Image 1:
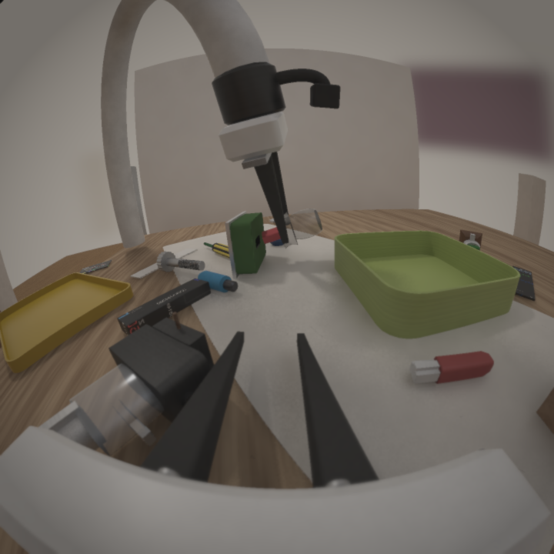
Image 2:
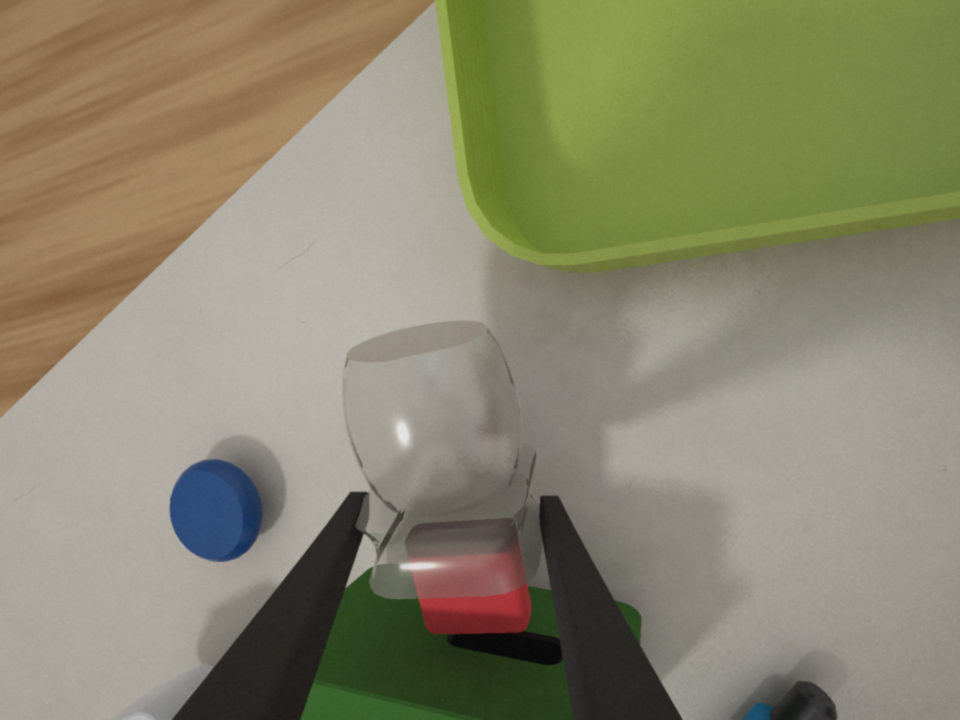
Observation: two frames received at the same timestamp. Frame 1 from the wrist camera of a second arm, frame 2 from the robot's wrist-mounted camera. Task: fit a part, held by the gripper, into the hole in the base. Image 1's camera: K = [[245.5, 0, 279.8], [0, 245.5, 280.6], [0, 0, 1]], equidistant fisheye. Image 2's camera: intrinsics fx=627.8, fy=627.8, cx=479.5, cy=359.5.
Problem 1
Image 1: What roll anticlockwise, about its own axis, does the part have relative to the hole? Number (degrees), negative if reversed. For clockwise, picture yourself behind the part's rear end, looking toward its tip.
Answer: 6
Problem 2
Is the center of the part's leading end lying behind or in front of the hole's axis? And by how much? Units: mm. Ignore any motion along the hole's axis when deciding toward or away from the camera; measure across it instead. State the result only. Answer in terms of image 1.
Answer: Behind, 5.2 mm
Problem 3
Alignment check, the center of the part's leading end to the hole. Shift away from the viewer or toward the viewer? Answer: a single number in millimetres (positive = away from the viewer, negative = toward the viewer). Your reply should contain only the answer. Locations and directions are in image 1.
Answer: -5.2
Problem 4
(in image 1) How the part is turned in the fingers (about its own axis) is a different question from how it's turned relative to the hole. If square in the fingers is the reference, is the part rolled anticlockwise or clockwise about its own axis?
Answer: Clockwise
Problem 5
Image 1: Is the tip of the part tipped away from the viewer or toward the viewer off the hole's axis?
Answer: Toward
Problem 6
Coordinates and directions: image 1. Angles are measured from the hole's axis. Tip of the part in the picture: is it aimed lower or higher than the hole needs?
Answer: lower
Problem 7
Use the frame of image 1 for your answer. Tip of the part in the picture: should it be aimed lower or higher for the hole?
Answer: higher
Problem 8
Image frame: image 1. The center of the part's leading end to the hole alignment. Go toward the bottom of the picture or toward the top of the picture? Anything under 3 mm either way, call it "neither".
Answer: Down
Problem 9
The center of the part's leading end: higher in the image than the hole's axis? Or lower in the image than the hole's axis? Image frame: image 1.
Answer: Higher
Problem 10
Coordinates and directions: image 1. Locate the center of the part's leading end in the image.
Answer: (263, 237)
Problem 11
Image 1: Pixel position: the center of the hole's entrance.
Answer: (258, 241)
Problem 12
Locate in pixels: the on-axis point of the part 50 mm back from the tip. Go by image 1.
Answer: (302, 224)
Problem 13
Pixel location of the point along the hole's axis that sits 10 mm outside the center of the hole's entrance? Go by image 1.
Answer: (266, 241)
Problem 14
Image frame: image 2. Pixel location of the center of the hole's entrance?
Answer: (506, 641)
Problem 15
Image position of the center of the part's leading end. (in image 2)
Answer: (479, 620)
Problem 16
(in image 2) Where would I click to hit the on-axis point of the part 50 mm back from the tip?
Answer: (436, 429)
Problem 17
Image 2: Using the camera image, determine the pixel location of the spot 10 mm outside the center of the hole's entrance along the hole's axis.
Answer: (507, 602)
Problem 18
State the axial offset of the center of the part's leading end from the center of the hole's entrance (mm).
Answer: 5.8 mm
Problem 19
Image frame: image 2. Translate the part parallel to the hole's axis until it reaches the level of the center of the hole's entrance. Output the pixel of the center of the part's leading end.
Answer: (478, 643)
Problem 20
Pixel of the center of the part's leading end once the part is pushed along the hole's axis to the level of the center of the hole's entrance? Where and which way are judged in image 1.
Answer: (258, 238)
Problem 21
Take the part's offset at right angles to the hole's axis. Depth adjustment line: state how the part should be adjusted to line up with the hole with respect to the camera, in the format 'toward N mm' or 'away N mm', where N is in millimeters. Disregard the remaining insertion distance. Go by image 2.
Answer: away 1.1 mm
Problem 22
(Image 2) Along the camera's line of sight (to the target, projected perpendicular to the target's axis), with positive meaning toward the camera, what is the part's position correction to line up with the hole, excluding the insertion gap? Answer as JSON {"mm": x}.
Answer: {"mm": -1.1}
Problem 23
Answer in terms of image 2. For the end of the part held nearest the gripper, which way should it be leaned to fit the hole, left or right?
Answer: right
